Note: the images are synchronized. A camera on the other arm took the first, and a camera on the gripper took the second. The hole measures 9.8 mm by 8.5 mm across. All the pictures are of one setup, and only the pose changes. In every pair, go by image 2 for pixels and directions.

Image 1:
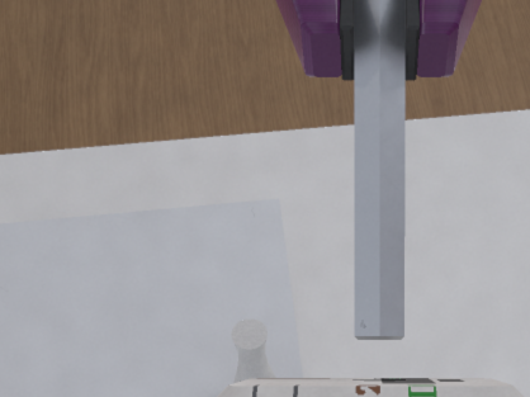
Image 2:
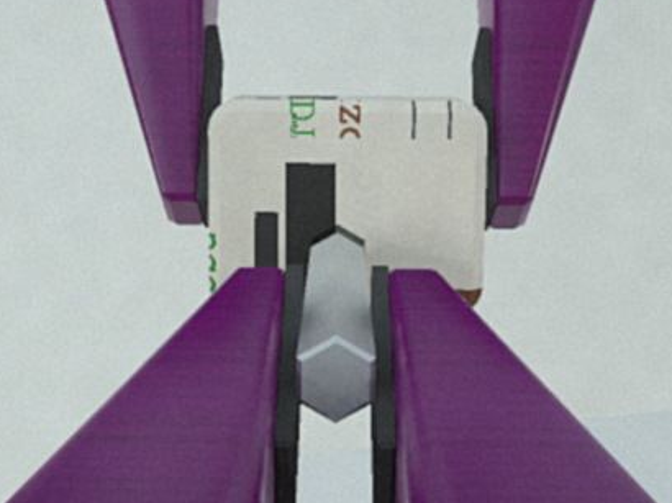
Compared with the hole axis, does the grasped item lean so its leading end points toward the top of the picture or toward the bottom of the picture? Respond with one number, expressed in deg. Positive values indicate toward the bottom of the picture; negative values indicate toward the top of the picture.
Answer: 0
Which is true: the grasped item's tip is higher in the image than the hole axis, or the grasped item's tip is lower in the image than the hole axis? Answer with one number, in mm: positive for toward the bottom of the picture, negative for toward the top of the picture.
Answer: 0.0
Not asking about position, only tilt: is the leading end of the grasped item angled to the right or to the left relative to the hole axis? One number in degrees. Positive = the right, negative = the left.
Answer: 0
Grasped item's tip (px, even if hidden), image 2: (337, 261)
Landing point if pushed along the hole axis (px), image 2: (337, 255)

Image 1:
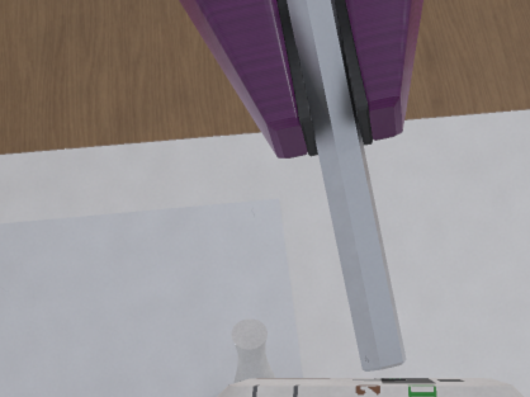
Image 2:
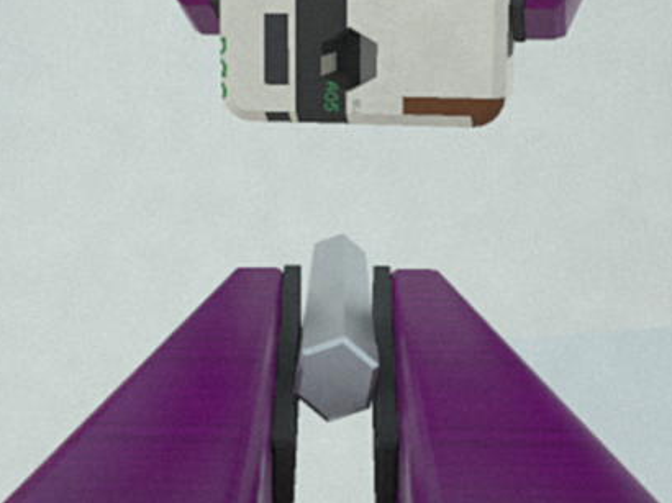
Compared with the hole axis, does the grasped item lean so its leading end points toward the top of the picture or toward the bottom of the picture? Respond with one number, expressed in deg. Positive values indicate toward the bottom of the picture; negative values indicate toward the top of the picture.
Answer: 3
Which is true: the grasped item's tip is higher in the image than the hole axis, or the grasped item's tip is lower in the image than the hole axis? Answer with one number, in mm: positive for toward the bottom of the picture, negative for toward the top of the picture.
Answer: 30.4
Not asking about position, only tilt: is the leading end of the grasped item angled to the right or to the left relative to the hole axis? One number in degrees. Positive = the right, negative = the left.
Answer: -11
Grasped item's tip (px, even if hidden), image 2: (337, 261)
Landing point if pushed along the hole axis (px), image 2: (338, 260)

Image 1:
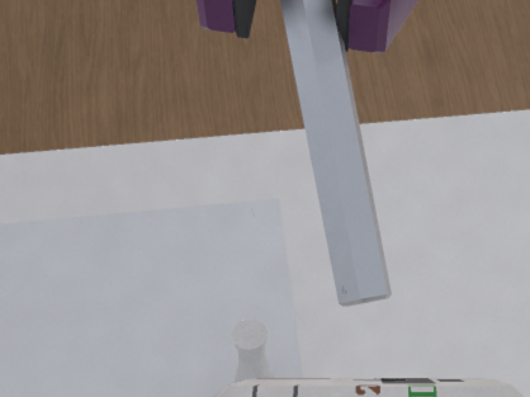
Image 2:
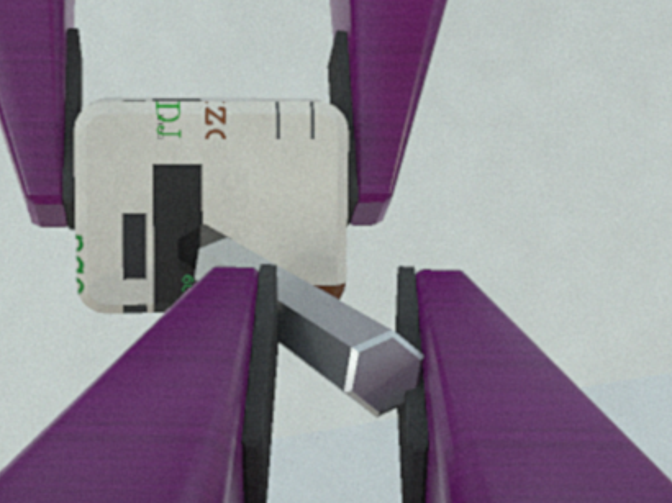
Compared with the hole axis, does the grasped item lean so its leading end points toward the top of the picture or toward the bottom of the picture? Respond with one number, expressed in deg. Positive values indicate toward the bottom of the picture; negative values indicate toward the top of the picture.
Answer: 0
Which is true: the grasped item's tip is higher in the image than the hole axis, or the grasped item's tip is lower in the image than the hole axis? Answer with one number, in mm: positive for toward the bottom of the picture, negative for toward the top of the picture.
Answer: 0.0
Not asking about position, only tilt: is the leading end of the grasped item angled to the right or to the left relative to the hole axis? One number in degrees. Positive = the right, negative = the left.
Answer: -11
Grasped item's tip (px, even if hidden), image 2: (221, 266)
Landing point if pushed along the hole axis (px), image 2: (217, 253)

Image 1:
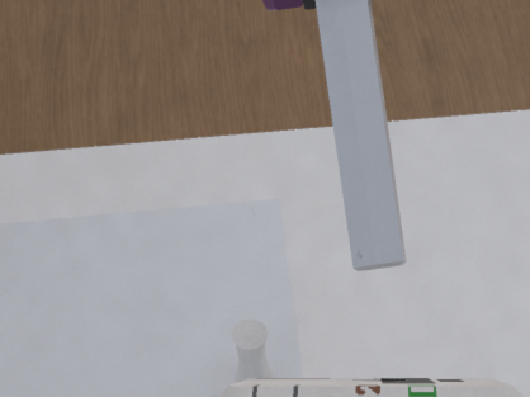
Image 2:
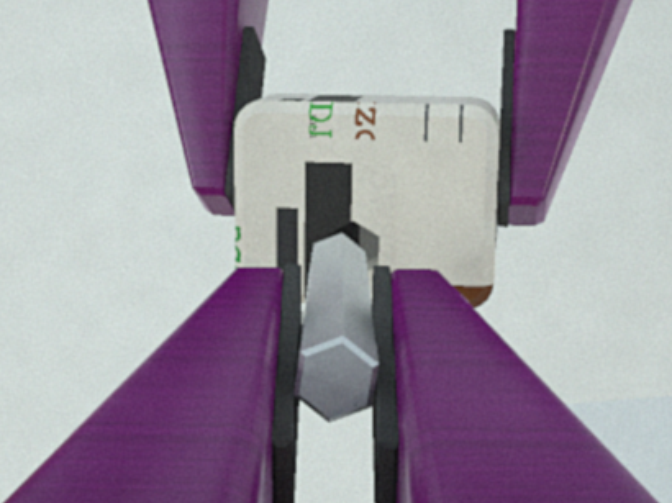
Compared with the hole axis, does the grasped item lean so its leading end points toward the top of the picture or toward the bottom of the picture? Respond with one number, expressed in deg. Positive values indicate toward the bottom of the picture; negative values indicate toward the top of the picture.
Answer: 2
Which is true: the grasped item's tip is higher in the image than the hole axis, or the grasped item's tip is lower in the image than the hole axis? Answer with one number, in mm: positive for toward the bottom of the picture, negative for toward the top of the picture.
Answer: -1.7
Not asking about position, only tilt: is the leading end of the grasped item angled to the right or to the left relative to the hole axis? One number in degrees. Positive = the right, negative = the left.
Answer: -8
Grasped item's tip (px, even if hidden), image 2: (337, 261)
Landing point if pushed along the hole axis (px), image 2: (352, 239)

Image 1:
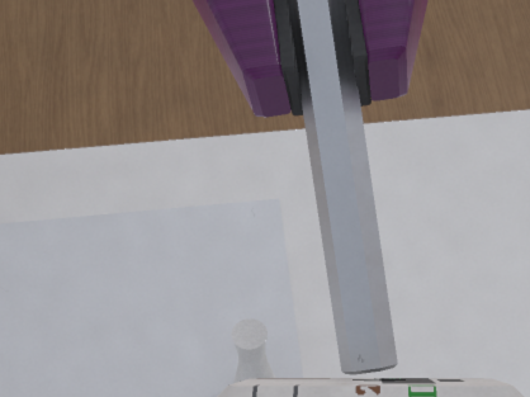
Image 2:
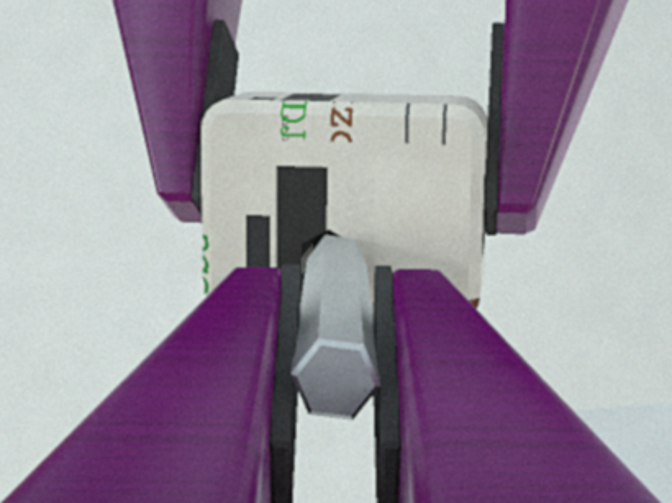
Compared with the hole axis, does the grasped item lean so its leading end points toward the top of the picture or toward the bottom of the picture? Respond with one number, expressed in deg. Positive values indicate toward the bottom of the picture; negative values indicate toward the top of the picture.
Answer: 3
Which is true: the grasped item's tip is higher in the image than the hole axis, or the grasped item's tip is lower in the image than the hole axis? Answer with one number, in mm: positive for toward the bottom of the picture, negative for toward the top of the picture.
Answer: -0.1
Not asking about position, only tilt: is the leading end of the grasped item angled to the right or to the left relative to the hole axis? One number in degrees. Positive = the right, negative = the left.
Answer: -8
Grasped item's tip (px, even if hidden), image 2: (337, 261)
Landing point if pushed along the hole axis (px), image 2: (338, 259)

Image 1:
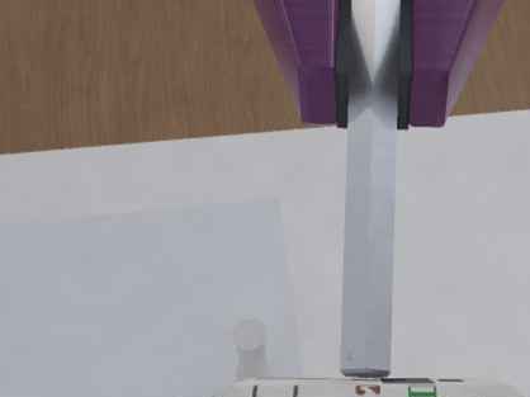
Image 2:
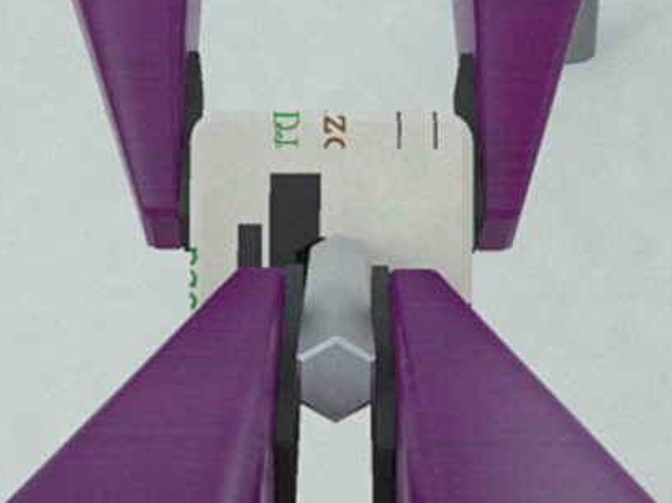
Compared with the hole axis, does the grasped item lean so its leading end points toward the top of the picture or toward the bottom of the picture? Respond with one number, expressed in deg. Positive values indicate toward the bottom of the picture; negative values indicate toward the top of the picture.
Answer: -9
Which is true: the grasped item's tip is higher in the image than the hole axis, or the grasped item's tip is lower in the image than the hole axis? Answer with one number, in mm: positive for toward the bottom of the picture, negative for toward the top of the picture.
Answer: -1.0
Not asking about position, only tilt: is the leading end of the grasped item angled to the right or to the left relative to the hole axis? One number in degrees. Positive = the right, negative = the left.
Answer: 2
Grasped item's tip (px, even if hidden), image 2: (337, 261)
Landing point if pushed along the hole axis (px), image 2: (337, 261)
